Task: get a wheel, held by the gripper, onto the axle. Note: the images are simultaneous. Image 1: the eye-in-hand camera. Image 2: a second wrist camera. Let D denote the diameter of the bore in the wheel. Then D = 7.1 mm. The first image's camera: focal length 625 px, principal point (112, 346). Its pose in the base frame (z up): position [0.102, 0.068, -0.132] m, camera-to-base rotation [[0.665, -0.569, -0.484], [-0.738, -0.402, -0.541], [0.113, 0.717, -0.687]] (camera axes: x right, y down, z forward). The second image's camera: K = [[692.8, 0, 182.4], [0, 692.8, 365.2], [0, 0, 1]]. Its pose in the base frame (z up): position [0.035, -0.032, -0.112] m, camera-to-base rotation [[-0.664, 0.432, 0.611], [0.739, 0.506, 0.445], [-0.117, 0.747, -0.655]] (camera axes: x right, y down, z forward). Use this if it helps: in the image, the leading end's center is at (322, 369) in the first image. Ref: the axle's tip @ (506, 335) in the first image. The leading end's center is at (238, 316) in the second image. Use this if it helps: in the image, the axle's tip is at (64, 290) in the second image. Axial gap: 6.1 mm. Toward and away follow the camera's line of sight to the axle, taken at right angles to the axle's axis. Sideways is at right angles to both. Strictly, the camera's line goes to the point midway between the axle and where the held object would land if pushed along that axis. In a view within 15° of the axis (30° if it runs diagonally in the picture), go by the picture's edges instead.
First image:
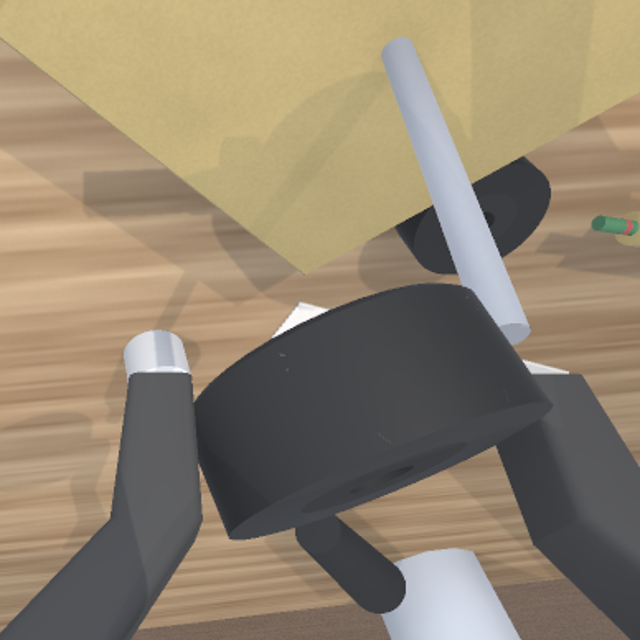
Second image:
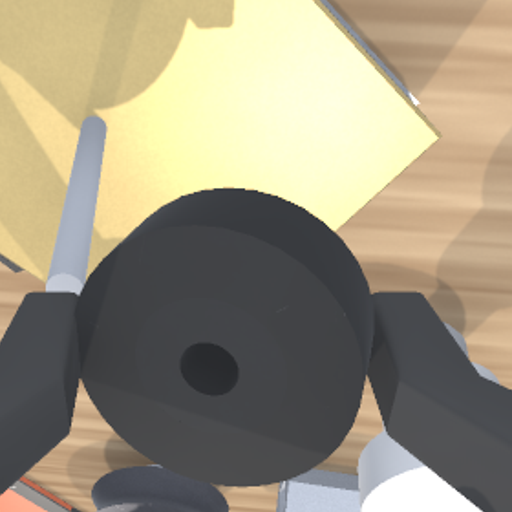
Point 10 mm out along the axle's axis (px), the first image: (534, 409)
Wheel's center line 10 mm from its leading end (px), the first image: (365, 449)
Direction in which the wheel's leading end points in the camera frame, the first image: [-0.31, -0.84, 0.44]
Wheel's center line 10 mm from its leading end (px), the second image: (217, 354)
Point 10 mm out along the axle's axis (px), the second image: (56, 333)
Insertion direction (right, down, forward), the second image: [-0.03, -0.63, 0.78]
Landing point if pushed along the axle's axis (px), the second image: (234, 290)
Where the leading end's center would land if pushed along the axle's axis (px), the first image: (314, 326)

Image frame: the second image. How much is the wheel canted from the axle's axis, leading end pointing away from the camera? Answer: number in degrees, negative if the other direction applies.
+6

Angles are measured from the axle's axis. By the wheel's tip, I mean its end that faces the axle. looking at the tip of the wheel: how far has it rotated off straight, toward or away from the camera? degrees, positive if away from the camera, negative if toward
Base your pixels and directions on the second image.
+6°

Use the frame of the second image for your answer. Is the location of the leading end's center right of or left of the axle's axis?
Right

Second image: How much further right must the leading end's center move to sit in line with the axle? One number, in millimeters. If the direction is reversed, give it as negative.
-23.0

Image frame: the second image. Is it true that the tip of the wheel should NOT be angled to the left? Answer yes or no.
no

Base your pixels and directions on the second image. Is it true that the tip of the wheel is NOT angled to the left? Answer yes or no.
yes

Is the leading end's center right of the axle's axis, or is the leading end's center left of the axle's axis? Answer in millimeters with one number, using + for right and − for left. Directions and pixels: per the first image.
-19.8

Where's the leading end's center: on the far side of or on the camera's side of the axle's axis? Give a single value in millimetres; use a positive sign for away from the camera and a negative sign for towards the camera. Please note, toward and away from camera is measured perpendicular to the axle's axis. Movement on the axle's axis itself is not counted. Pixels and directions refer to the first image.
-11.8

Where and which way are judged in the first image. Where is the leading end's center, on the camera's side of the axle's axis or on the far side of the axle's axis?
Camera's side
